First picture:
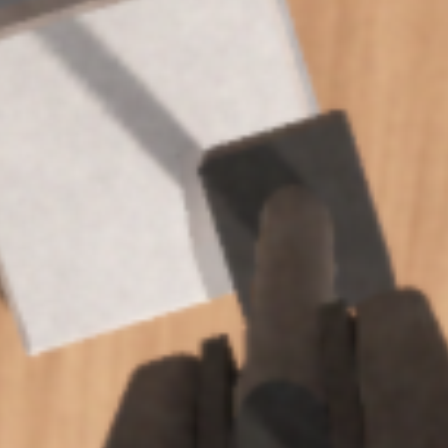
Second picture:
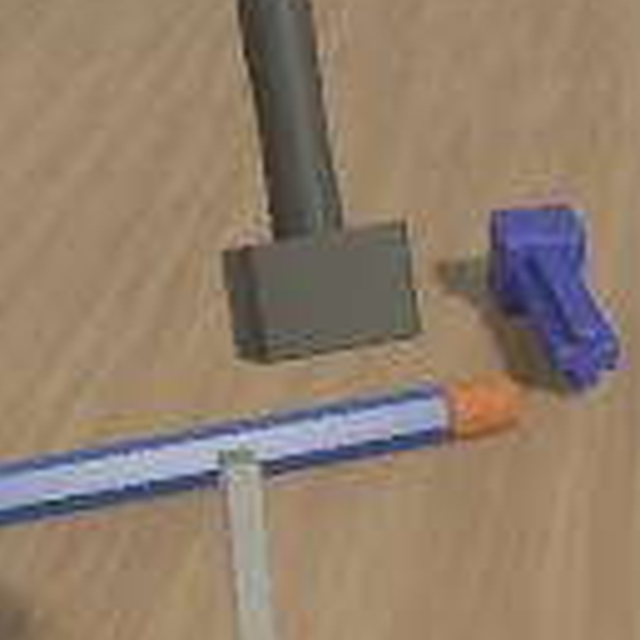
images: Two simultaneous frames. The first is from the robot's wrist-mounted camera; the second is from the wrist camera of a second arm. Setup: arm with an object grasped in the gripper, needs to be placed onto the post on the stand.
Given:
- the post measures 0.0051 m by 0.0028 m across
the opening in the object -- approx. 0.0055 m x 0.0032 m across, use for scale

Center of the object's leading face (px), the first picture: [298, 212]
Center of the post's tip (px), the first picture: [214, 269]
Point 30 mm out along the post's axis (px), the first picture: [234, 381]
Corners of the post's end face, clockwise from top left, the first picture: [190, 248], [220, 238], [237, 291], [207, 300]
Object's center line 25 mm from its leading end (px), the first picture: [295, 261]
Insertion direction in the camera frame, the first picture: [-0.05, -0.27, 0.96]
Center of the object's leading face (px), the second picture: [326, 348]
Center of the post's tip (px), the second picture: [237, 456]
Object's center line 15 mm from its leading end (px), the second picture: [297, 161]
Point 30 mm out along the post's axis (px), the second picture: [203, 70]
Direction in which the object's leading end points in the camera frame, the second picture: [0.17, 0.97, 0.16]
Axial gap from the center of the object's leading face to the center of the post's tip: 7 mm
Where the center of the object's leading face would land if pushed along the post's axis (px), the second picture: [332, 430]
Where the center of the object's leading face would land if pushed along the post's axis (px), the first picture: [292, 191]

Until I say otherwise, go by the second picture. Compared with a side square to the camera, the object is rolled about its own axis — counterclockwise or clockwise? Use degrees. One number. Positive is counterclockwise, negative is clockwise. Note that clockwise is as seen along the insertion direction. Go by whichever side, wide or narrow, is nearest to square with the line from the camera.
9.7

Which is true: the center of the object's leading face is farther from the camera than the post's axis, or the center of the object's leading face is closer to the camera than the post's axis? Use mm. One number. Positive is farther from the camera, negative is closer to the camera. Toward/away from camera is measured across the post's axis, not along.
6

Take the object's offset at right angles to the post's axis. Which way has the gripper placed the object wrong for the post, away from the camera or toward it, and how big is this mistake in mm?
Away from the camera, 6 mm.

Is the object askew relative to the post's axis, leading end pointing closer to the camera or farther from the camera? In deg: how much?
7.8 degrees closer

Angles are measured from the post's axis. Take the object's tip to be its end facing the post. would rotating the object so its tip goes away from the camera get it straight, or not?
yes

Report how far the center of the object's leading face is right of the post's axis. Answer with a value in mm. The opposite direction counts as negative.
8

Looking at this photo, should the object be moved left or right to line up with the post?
It should be moved left.

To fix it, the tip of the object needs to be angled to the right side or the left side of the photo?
It needs to be angled to the left side.

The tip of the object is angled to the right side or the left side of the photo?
It is angled to the right side.

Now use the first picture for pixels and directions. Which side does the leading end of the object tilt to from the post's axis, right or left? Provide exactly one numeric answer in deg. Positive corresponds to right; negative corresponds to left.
3.6

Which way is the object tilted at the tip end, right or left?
Right

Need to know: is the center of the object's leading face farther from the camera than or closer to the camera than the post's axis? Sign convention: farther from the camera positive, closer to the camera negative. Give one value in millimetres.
-5

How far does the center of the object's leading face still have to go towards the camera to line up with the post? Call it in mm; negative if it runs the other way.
-5
